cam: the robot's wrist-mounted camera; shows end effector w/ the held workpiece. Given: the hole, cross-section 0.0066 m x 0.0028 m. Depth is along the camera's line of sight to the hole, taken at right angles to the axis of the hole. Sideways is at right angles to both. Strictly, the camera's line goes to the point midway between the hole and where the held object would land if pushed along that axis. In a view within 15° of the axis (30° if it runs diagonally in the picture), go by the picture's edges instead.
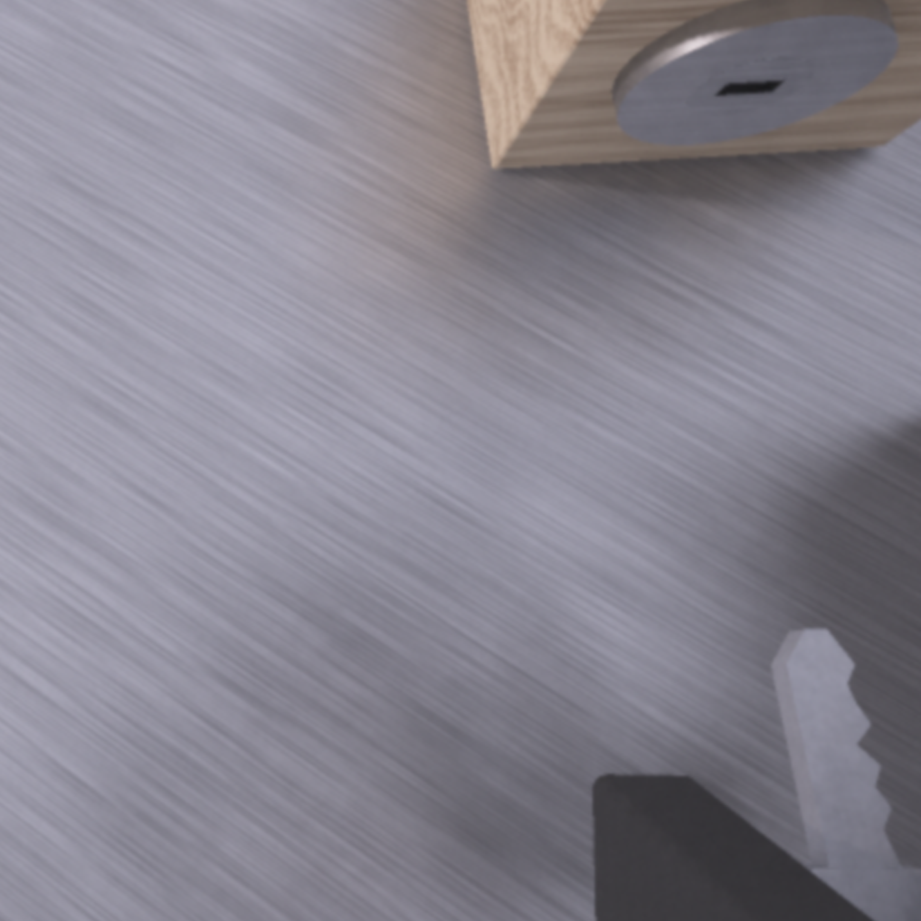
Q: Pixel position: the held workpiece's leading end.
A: (807, 630)
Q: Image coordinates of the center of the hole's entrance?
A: (749, 87)
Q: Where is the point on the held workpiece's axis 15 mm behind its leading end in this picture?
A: (847, 809)
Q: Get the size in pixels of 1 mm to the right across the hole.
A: 10.6
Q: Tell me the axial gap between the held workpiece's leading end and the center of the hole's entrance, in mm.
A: 59.4
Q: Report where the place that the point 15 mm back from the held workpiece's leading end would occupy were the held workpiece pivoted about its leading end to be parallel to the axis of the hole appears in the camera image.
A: (846, 807)
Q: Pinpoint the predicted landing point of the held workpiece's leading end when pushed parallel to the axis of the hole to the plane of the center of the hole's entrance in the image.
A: (684, 65)
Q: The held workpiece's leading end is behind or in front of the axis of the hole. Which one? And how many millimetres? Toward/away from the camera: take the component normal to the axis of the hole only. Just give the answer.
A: 10.1 mm in front
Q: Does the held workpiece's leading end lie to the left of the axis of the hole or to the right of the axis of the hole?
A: left
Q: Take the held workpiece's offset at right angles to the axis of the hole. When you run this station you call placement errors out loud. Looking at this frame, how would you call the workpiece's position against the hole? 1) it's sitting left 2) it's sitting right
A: 1
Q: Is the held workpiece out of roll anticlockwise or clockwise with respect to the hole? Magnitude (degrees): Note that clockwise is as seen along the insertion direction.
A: 0.0°
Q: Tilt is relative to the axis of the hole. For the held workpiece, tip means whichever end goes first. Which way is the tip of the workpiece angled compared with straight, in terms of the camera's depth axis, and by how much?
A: Away from the camera, 4.8°
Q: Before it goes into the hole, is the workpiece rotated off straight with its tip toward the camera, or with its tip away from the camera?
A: It's rotated with its tip away from the camera.
